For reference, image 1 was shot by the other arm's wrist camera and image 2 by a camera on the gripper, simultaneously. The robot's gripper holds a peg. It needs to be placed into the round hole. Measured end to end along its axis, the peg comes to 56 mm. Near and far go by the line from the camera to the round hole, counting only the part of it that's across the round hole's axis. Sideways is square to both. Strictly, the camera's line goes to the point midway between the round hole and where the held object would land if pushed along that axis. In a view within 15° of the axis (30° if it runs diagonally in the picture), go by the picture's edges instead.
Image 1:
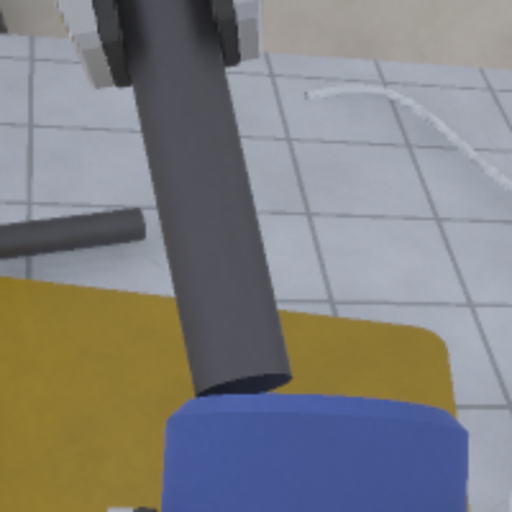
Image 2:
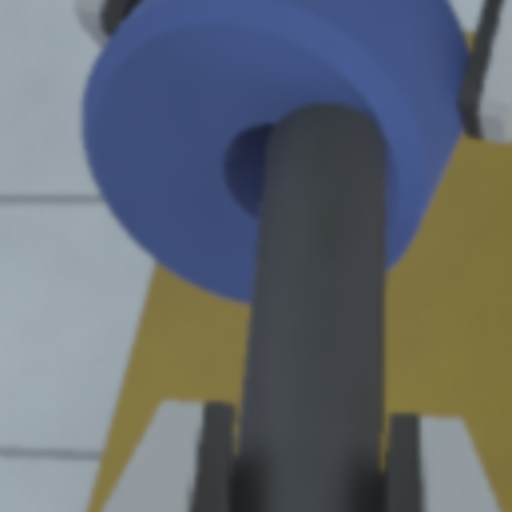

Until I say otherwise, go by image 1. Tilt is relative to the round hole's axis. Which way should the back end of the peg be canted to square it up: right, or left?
It should be canted right.

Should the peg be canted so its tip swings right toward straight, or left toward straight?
Left

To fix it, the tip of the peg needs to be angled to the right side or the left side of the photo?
It needs to be angled to the left side.

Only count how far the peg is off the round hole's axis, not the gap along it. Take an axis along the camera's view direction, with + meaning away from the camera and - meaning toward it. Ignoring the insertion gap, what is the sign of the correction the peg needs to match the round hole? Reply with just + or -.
+

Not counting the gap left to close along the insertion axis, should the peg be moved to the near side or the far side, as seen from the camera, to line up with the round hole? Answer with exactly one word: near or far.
far

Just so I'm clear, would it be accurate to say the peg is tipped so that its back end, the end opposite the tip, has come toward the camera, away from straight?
No

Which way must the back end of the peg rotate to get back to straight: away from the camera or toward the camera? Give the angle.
Toward the camera, 5°

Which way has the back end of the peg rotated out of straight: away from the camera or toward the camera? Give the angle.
Away from the camera, 5°

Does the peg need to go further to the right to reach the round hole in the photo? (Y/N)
Y

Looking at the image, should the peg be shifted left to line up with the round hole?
No

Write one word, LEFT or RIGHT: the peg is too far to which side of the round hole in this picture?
LEFT
